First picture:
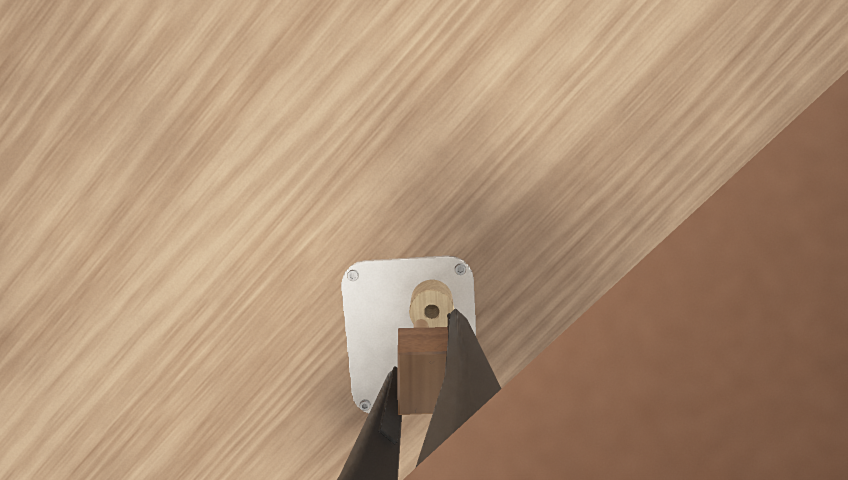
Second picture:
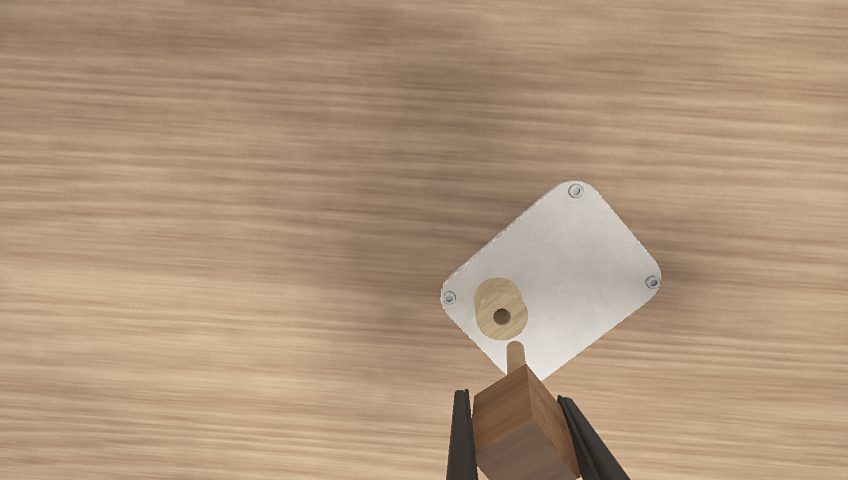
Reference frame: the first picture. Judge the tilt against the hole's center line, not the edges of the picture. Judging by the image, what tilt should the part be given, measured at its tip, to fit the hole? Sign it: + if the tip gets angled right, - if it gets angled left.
4°

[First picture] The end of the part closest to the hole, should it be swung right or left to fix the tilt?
It should be swung right.

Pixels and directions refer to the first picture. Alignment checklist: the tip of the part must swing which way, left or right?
right

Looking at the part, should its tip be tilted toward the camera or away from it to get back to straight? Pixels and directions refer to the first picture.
toward

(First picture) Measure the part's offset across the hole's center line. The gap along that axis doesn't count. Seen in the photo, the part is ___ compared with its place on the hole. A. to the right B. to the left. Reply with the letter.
B
